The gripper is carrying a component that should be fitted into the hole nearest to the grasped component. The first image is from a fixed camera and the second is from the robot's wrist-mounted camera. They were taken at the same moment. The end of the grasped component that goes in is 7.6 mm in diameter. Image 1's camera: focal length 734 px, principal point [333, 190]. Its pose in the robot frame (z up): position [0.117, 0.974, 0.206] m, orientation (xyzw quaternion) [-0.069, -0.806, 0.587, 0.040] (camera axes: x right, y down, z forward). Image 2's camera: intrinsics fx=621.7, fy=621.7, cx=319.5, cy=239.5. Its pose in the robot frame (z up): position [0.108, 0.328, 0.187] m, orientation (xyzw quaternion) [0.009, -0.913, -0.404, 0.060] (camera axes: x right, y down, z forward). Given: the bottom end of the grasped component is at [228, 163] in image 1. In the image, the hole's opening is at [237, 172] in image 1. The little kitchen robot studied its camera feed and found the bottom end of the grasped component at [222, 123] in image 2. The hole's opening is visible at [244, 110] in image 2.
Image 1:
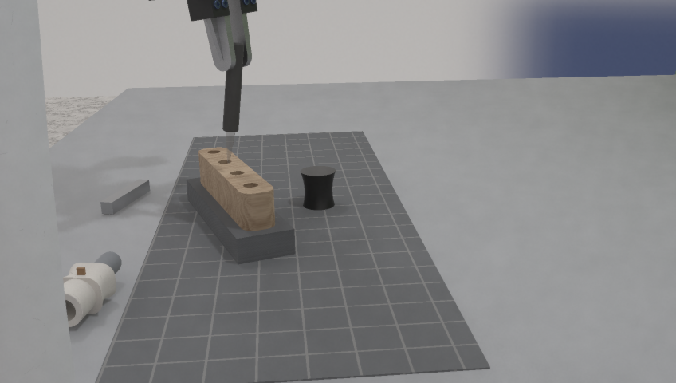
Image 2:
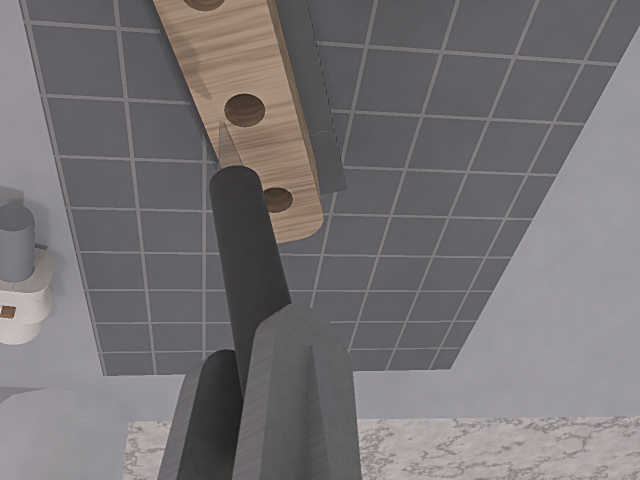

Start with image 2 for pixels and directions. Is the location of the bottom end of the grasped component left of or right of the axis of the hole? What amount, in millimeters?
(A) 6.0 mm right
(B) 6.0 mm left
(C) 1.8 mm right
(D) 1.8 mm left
B
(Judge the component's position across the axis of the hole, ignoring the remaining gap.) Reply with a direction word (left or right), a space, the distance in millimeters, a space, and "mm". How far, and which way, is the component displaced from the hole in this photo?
left 6.0 mm
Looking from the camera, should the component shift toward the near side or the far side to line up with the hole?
Far side
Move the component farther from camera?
Yes
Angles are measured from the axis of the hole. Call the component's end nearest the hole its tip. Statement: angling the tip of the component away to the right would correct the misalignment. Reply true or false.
true
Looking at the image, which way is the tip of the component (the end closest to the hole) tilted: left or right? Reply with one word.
left
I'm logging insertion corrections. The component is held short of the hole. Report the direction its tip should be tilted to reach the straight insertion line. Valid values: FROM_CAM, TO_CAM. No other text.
TO_CAM
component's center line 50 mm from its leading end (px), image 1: [232, 97]
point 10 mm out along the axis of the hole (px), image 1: [236, 160]
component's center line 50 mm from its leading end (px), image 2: [250, 261]
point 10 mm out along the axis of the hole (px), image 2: [245, 133]
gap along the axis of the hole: 7.8 mm
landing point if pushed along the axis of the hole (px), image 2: [222, 106]
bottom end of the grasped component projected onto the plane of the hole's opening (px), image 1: [229, 172]
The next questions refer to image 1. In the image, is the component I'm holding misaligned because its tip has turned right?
No
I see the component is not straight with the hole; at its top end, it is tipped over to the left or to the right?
It is tipped to the right.
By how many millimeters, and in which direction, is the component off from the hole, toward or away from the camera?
1.5 mm away from the camera
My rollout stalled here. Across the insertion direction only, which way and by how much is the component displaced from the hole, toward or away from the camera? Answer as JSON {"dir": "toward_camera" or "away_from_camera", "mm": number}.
{"dir": "away_from_camera", "mm": 1.5}
